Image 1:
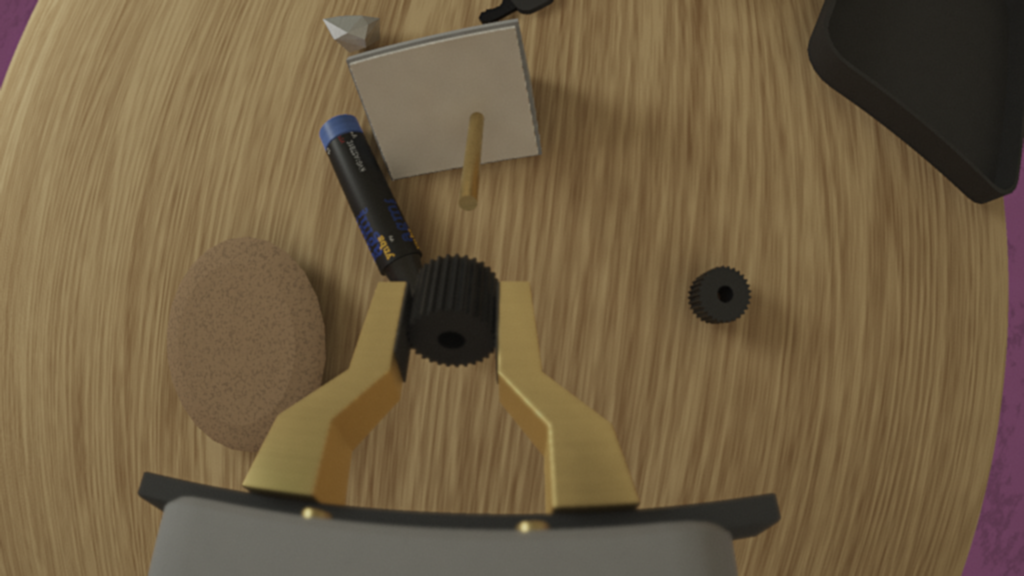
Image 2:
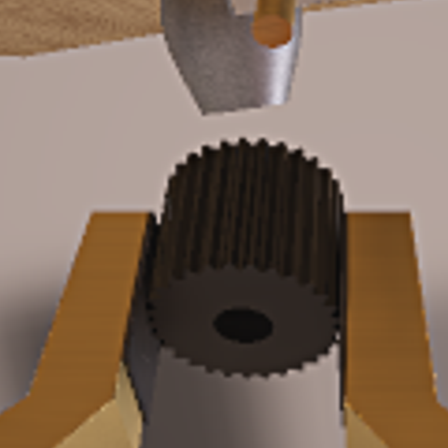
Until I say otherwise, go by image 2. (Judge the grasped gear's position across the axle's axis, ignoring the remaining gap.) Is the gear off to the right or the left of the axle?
It's off to the right.
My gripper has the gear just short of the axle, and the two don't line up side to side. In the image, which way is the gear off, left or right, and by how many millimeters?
Right, 0.6 mm
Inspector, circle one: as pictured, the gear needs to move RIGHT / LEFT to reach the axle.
Left
